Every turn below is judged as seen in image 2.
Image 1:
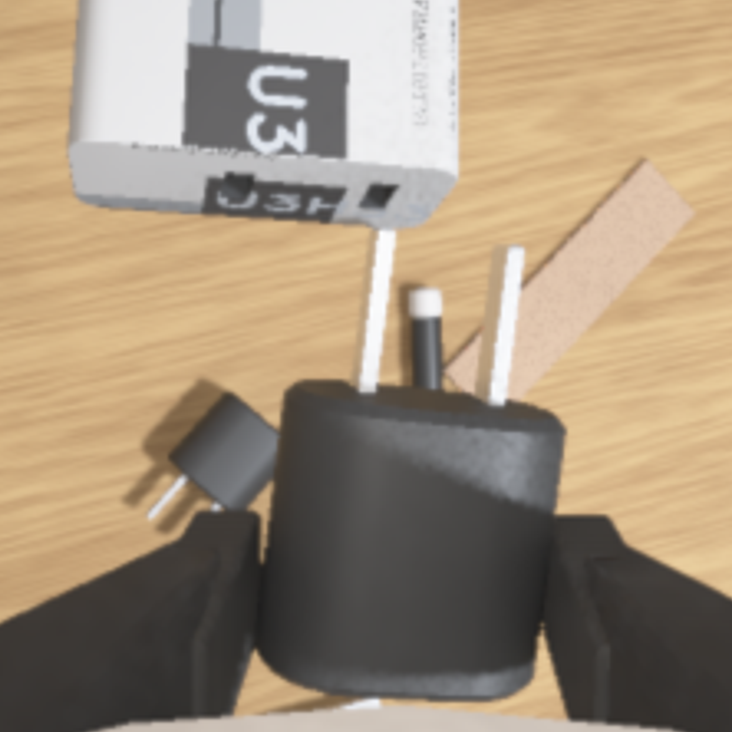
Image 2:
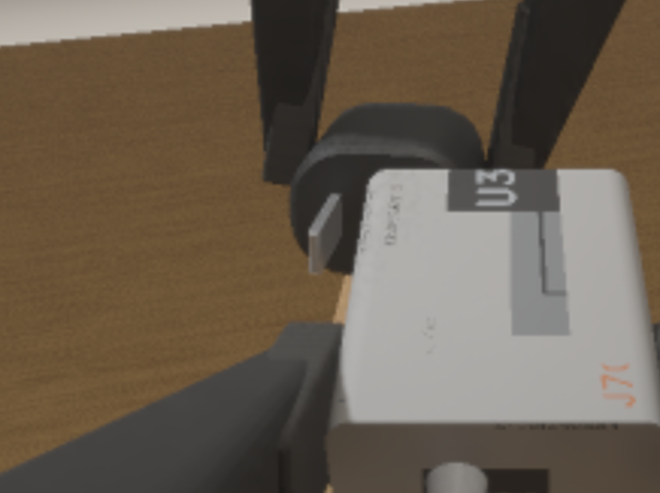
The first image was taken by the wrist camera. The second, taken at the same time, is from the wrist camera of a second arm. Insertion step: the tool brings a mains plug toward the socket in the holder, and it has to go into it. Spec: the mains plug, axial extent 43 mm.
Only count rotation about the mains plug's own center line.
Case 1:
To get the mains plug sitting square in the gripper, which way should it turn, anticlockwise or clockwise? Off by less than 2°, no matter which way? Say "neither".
Clockwise
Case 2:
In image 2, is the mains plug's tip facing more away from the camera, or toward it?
Toward
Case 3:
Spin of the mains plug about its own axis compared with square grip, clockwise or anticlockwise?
Anticlockwise
